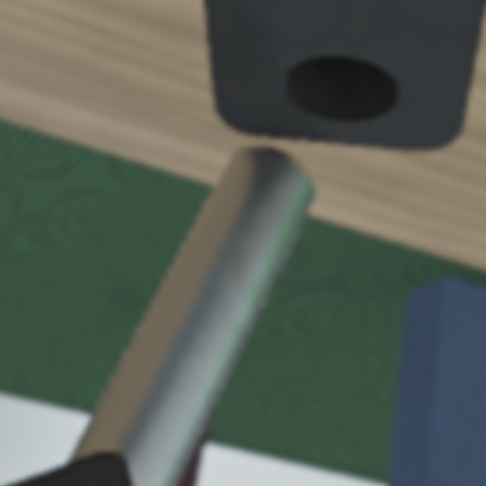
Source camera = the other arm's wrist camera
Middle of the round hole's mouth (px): (341, 90)
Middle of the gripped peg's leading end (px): (279, 164)
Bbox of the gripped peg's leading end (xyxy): [249, 144, 309, 184]
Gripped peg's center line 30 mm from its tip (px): (173, 371)
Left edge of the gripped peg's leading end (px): (249, 151)
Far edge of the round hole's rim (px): (336, 121)
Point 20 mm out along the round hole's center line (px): (325, 239)
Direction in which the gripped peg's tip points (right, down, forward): [0.40, -0.73, 0.56]
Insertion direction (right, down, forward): [0.09, -0.77, 0.63]
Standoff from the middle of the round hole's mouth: 2 mm
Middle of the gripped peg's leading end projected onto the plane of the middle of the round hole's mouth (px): (280, 154)
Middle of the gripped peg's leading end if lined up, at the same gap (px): (339, 100)

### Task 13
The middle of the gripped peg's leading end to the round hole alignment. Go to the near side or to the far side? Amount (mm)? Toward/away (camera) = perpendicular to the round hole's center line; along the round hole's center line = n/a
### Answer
Near side, 17 mm

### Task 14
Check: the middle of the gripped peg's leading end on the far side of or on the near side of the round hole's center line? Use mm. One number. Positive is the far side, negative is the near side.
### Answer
17

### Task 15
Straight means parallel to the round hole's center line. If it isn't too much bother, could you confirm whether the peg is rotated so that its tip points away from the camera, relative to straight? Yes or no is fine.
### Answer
No

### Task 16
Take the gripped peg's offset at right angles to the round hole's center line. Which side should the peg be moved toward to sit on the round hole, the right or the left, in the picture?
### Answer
right

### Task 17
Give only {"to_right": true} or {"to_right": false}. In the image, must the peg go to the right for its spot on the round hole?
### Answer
{"to_right": true}
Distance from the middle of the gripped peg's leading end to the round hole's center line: 18 mm
